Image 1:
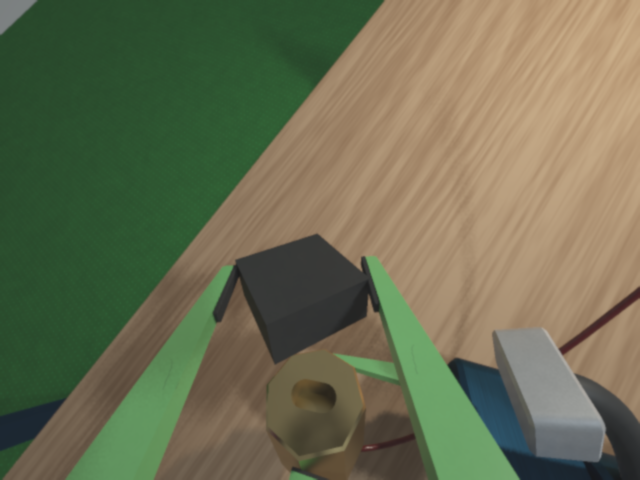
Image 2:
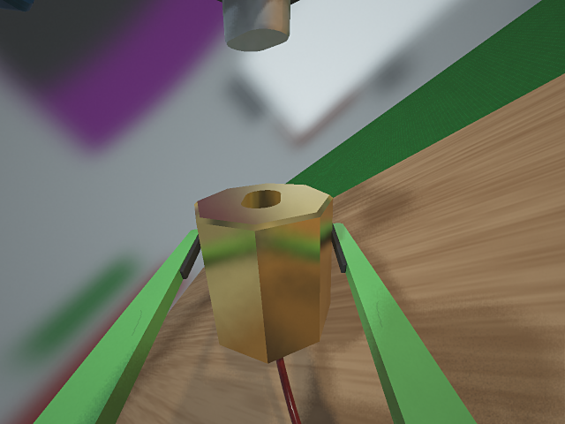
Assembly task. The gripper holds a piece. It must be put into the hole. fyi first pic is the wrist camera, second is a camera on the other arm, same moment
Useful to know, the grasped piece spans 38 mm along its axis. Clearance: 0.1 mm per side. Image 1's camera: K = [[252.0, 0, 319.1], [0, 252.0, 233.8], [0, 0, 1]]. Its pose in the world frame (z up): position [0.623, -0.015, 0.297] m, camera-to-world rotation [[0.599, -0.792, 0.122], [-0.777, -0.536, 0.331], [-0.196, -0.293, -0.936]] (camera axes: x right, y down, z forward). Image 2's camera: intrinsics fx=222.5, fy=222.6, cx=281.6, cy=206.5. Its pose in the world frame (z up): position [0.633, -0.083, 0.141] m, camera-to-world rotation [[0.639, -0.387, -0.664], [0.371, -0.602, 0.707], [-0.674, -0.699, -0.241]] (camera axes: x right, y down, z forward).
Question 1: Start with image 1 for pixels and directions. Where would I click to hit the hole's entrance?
[313, 395]
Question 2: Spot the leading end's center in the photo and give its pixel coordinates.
[304, 331]
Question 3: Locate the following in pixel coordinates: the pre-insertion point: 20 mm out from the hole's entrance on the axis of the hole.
[310, 378]
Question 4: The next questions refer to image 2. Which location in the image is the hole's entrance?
[262, 198]
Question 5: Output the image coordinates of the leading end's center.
[256, 41]
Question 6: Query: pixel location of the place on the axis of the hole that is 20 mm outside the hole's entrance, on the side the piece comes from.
[258, 152]
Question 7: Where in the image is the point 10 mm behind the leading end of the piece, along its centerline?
[255, 7]
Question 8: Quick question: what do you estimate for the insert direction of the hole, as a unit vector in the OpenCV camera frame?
[0.05, 0.94, 0.32]
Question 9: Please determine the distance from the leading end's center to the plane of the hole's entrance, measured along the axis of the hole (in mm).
59.0 mm
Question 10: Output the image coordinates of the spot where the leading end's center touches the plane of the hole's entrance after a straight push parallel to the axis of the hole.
[267, 197]
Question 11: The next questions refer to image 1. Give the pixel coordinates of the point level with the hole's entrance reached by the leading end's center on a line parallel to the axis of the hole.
[314, 390]
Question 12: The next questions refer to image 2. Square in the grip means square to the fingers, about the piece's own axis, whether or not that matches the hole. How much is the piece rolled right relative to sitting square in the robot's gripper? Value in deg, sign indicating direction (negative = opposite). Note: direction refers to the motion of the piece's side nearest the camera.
28
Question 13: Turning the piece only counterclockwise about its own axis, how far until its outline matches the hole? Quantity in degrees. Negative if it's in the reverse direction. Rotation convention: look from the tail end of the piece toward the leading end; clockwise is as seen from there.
-43
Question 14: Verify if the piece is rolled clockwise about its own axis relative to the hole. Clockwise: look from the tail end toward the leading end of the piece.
No
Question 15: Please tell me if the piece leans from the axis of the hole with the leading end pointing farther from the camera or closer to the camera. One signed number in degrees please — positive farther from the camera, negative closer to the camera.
1
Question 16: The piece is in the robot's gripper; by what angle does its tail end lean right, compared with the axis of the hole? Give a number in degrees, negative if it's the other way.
3
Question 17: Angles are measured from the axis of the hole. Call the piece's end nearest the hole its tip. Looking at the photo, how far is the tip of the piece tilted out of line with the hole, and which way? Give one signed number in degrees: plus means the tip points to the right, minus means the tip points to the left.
-3°
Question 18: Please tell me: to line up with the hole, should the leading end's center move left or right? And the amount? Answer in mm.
Left, 2.6 mm
